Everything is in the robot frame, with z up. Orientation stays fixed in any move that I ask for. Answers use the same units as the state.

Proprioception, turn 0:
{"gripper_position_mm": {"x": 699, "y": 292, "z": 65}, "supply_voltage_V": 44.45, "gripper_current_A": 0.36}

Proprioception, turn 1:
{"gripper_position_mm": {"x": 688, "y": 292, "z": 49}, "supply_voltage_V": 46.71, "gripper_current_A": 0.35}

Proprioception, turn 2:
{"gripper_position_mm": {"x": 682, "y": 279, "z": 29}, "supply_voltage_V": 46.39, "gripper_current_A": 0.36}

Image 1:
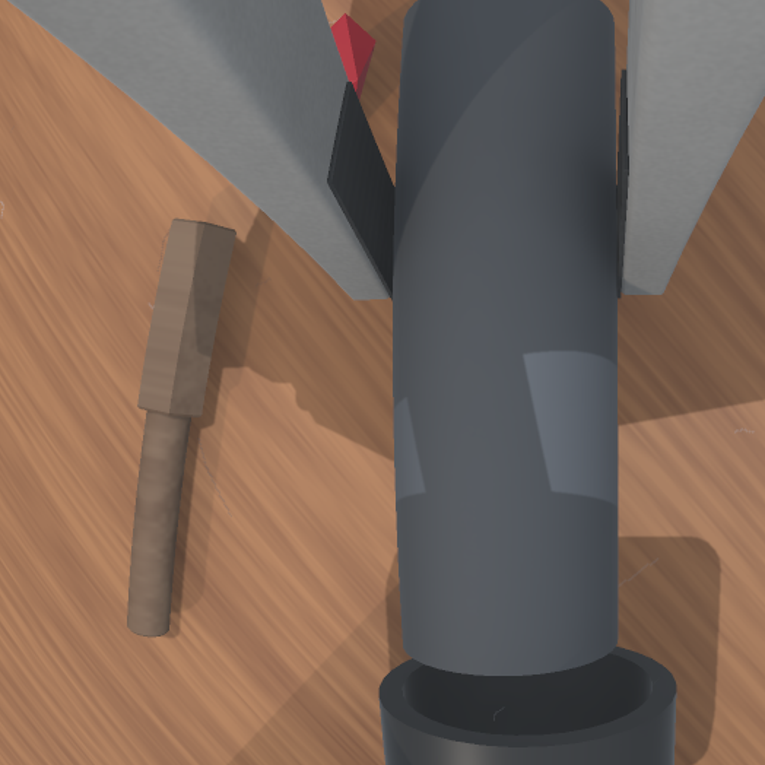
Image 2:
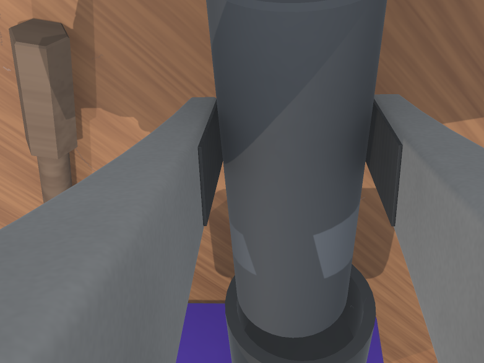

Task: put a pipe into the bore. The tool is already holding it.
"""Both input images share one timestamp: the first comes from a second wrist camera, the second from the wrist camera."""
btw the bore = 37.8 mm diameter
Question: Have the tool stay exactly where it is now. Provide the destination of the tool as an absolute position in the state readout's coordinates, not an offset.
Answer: {"x": 682, "y": 279, "z": 29}

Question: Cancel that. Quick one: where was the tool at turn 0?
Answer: {"x": 699, "y": 292, "z": 65}
